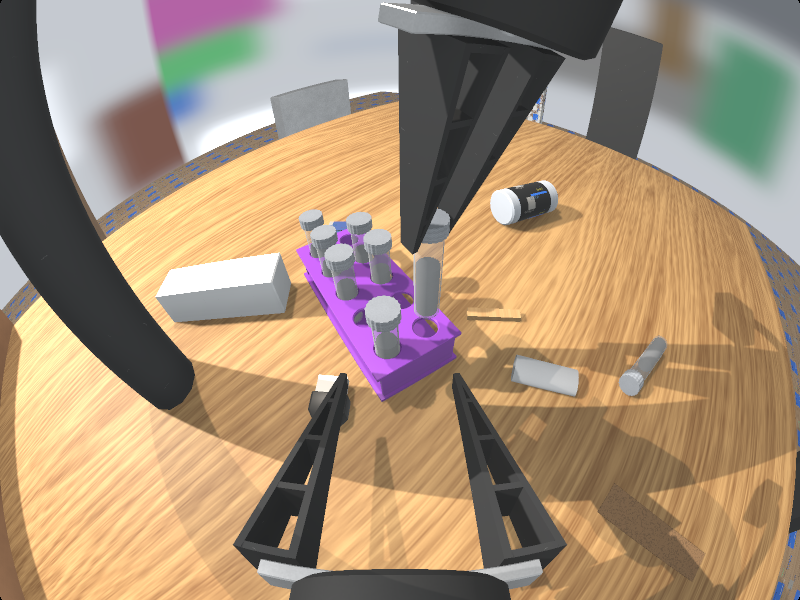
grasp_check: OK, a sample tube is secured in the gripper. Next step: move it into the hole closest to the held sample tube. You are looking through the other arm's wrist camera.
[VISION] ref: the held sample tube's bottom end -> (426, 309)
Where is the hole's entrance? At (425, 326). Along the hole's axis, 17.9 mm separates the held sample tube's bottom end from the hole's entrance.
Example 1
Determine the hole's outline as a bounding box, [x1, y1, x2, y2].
[413, 316, 438, 336]
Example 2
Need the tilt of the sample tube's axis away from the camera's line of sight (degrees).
40°
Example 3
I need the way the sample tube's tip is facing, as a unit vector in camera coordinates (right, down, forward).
[0.04, 0.67, 0.74]
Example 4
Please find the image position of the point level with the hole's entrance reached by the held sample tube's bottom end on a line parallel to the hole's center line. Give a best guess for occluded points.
(425, 325)
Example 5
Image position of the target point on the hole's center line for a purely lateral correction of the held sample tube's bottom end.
(426, 310)
